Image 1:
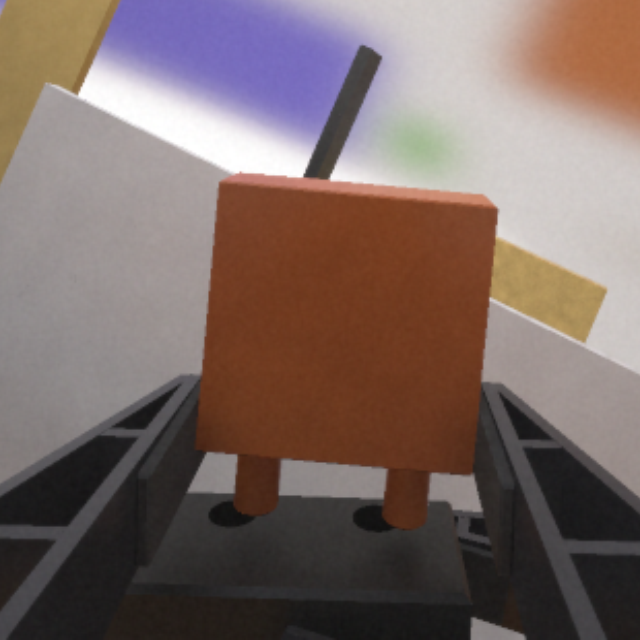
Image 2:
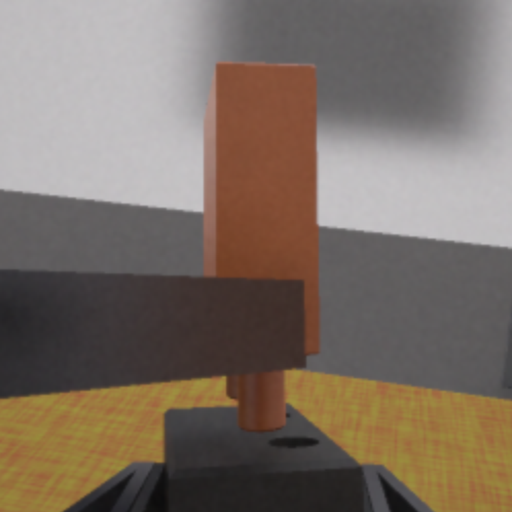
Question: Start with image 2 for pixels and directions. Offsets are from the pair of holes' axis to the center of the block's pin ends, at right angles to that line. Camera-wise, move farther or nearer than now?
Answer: Farther
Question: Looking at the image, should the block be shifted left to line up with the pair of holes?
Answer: No
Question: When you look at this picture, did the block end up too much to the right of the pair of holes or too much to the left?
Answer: left
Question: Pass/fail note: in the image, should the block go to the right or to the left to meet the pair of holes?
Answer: To the right
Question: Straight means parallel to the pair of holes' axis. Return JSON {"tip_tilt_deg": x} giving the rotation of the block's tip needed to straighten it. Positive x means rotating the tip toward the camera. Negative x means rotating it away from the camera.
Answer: {"tip_tilt_deg": 2.4}
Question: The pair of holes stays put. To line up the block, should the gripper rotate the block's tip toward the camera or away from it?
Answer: Rotate the tip 2.4° toward the camera.
